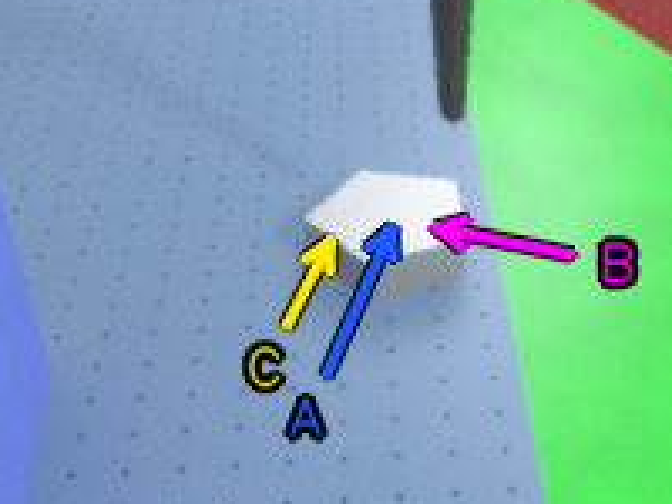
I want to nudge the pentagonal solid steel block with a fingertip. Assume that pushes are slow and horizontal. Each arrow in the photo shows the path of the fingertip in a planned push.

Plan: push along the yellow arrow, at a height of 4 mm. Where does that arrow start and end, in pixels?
From (286, 325) to (330, 241)

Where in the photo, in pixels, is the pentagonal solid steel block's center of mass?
(391, 232)

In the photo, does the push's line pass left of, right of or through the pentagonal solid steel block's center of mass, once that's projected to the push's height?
Left of it

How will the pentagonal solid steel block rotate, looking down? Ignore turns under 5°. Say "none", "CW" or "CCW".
CW
